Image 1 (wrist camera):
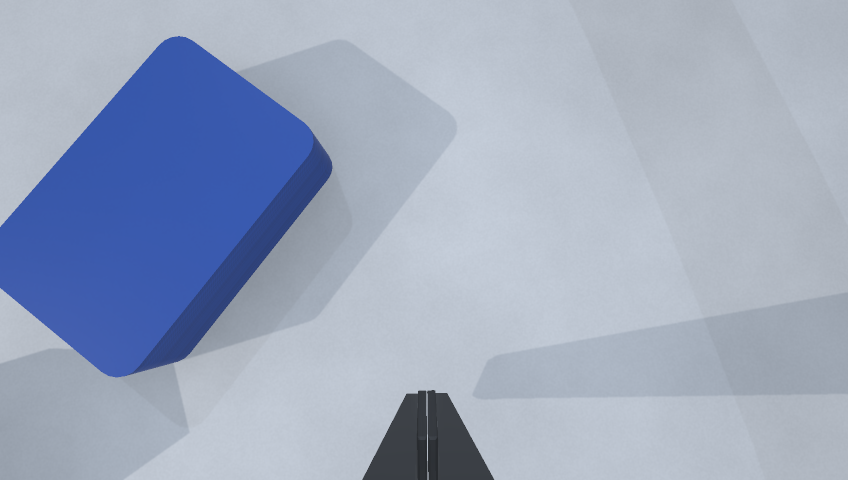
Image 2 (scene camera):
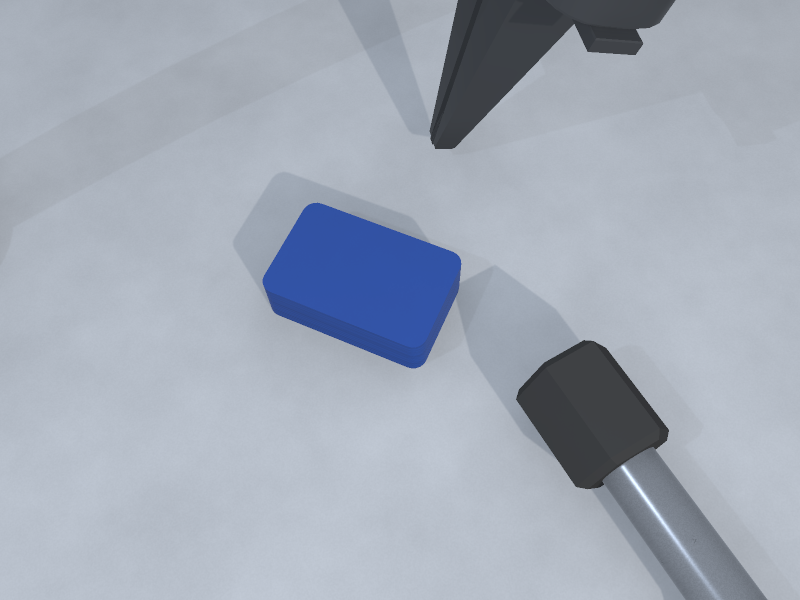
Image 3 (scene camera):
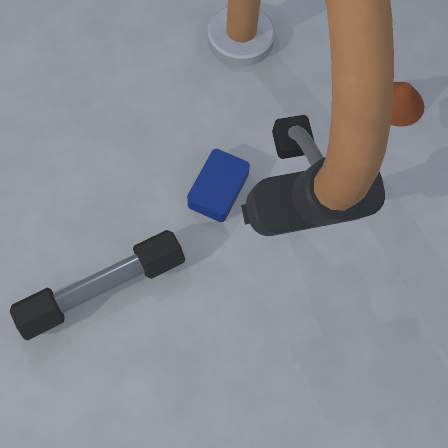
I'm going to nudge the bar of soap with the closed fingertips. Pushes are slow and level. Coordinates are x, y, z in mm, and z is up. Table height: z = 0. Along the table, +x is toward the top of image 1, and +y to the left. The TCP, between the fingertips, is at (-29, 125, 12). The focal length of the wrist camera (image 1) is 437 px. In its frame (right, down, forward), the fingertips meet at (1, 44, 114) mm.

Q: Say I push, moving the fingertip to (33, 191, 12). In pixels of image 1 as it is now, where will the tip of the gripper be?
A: (188, 179)

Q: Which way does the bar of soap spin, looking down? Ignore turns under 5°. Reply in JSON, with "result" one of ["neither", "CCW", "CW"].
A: {"result": "CCW"}
